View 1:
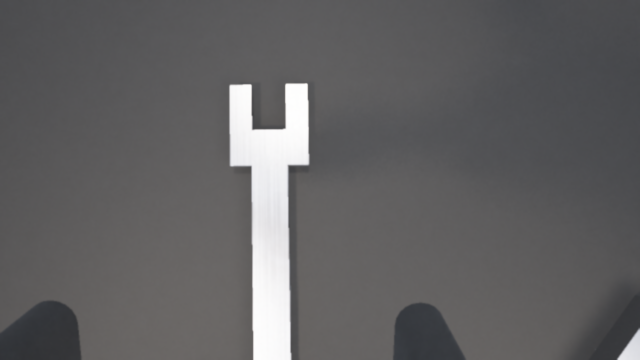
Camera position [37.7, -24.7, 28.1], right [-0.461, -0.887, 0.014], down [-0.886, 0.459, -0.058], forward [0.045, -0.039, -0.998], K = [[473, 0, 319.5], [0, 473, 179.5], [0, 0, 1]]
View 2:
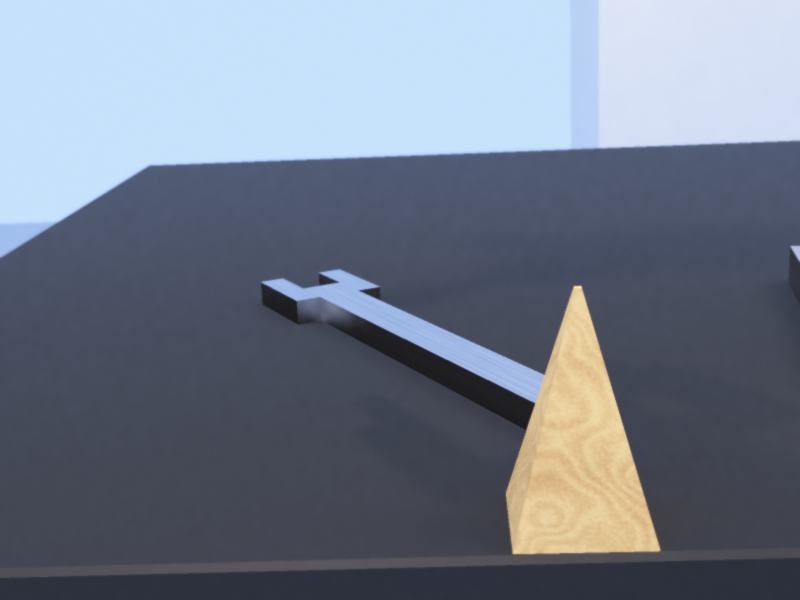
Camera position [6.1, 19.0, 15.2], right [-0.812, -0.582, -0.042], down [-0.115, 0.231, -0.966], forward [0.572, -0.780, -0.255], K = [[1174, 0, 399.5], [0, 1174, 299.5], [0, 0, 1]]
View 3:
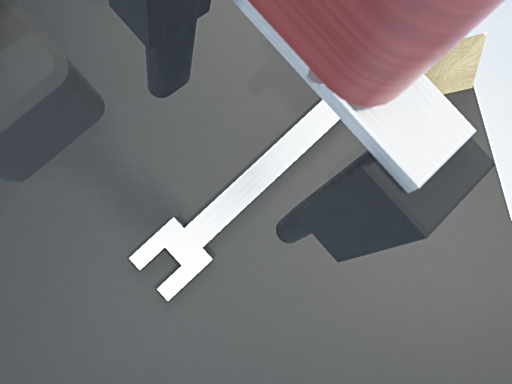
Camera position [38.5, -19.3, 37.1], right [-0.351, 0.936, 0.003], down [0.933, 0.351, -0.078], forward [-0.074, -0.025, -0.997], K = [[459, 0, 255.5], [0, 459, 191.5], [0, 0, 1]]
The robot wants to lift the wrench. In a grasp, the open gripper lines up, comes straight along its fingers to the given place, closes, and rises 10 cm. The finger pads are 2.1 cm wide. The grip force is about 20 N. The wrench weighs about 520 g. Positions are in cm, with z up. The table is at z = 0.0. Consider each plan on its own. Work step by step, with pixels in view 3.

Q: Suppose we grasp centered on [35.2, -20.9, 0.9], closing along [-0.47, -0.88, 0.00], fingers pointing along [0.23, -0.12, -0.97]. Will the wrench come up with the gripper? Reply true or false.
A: Open fingertips: [218, 146] and [282, 217]
Their height above the table: 0.9 cm
Way in: clear.
The fingers overlap it by 0.6 cm from their tips.
Width at the pads: 2.0 cm
Once gripped, the pads press on it head-on.
Weight: about 520 g
Center of mass: [252, 183]
The pads can hold that.
Answer: true

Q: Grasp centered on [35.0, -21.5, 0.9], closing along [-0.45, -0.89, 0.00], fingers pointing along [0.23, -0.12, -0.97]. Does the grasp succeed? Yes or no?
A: Open fingertips: [213, 141] and [277, 211]
Their height above the table: 0.9 cm
Way in: clear.
The fingers overlap it by 0.6 cm from their tips.
Width at the pads: 1.9 cm
Once gripped, the pads press on it head-on.
Weight: about 520 g
Center of mass: [252, 183]
The pads can hold that.
Answer: Yes

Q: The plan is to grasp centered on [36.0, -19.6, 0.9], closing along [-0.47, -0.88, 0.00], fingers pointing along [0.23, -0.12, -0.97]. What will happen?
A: Open fingertips: [230, 160] and [294, 232]
Their height above the table: 0.9 cm
Way in: clear.
The fingers overlap it by 0.6 cm from their tips.
Width at the pads: 1.9 cm
Once gripped, the pads press on it head-on.
Weight: about 520 g
Center of mass: [252, 183]
The pads can hold that.
Answer: It's held firmly, and lifts cleanly.

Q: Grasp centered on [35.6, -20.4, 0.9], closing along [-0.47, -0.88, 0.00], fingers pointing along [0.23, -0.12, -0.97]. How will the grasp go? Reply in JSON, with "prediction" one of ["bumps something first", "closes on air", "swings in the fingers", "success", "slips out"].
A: Open fingertips: [223, 153] and [287, 225]
Their height above the table: 0.9 cm
Way in: clear.
The fingers overlap it by 0.6 cm from their tips.
Width at the pads: 2.0 cm
Once gripped, the pads press on it head-on.
Weight: about 520 g
Center of mass: [252, 183]
The pads can hold that.
Answer: {"prediction": "success"}

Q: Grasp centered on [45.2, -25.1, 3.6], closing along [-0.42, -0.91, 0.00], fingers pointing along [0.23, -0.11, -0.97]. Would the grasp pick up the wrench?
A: Open fingertips: [111, 249] and [183, 325]
Their height above the table: 3.6 cm
Way in: clear.
Between the pads: nothing. They close 2.2 cm short of it.
Answer: No
